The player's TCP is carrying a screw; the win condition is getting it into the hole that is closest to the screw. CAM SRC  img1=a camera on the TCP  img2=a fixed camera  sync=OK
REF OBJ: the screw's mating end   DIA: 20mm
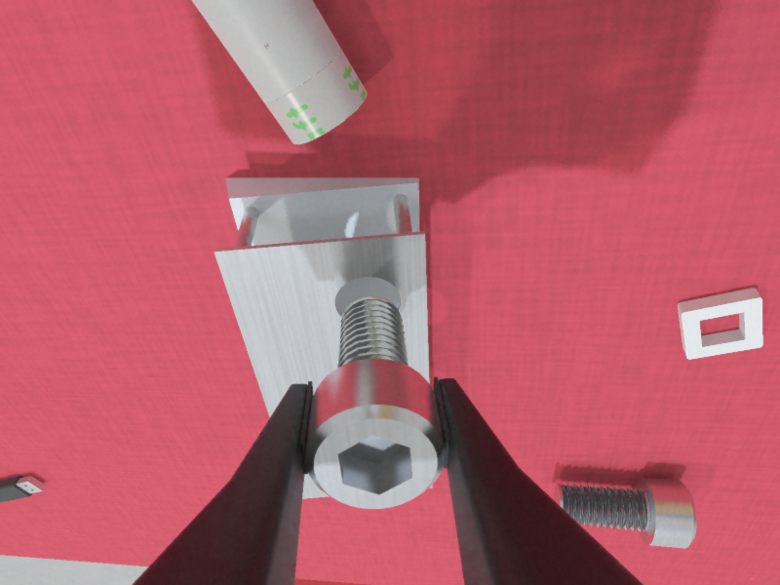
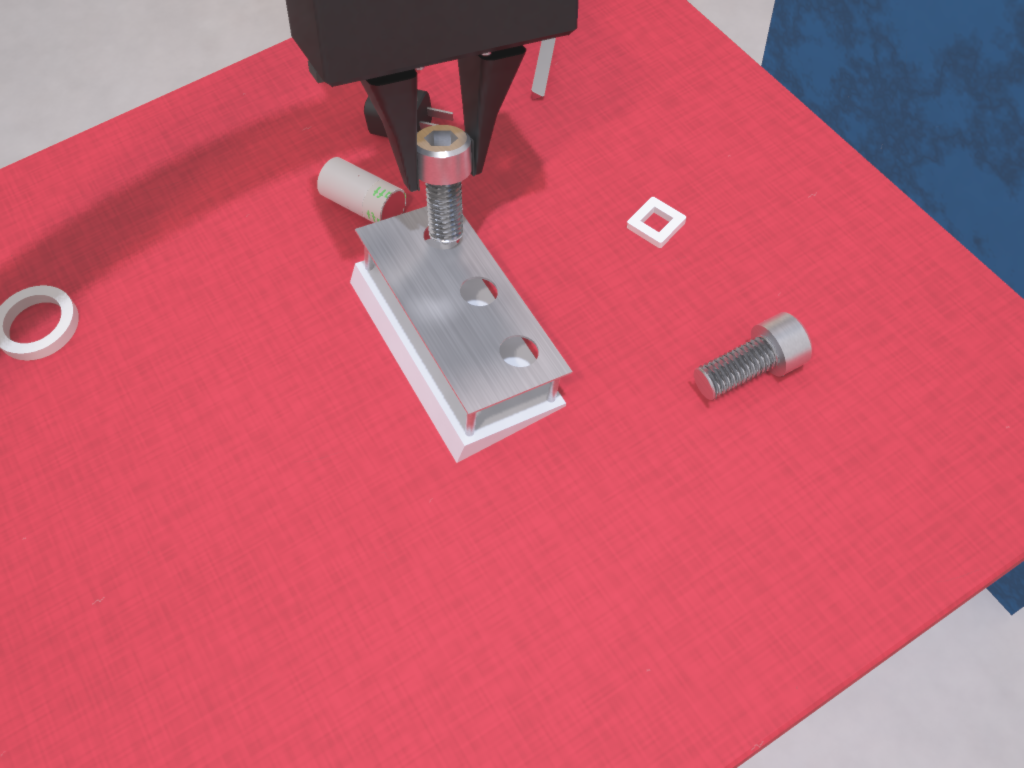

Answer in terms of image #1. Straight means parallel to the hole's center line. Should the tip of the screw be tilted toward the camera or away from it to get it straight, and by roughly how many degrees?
Toward the camera, 12°
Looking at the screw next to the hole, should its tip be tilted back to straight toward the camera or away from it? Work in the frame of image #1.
Its tip should be tilted back toward the camera.
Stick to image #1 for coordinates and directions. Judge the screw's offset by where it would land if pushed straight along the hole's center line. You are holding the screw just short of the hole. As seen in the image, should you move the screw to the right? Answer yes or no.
No
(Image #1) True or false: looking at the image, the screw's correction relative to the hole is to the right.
False
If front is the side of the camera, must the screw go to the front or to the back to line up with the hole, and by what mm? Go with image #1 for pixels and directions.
To the front, 4 mm.
